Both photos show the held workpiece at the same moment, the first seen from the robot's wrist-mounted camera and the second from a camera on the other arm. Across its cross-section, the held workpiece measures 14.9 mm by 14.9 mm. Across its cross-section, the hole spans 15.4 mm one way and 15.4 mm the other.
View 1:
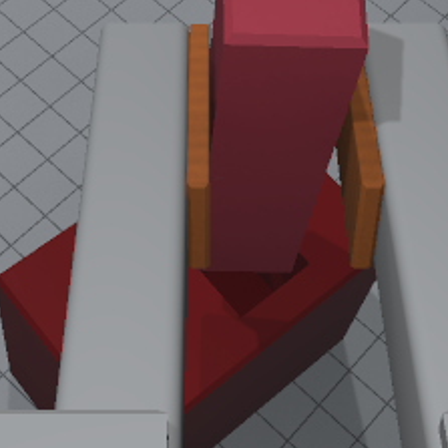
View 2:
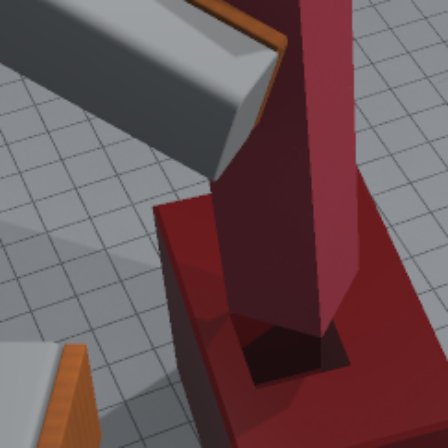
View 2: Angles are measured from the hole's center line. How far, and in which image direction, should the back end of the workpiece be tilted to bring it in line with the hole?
3° to the right
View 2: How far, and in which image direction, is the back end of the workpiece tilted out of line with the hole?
3° to the left
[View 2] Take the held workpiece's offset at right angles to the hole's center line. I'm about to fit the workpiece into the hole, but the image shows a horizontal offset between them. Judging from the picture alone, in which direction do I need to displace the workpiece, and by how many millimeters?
Left, 1 mm.
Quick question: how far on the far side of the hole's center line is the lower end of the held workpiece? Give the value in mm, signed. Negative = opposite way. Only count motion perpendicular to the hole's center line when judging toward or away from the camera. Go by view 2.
1
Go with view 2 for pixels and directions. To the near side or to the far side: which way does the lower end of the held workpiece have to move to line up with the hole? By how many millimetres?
1 mm to the near side
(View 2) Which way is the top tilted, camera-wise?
Away from the camera.
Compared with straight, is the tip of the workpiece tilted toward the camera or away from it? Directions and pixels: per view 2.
The tip is tilted 4° toward the camera.
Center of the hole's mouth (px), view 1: (245, 256)
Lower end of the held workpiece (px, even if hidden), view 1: (242, 228)
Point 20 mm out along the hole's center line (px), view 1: (261, 201)
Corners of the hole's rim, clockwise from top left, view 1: (180, 248), (249, 198), (309, 263), (241, 317)
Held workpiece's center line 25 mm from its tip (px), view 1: (256, 161)
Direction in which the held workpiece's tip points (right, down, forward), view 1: [-0.05, 0.48, 0.87]
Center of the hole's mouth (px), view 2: (289, 339)
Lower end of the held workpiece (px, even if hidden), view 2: (295, 293)
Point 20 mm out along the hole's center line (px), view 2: (287, 254)
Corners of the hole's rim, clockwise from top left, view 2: (229, 314), (321, 291), (351, 365), (255, 389)
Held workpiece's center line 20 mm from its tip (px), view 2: (286, 194)
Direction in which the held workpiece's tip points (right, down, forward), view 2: [0.03, 0.60, 0.80]
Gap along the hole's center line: 10 mm
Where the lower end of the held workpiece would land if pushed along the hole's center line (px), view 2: (295, 332)
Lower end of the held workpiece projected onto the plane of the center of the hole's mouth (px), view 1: (235, 253)
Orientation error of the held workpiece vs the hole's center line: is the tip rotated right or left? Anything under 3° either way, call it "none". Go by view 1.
none
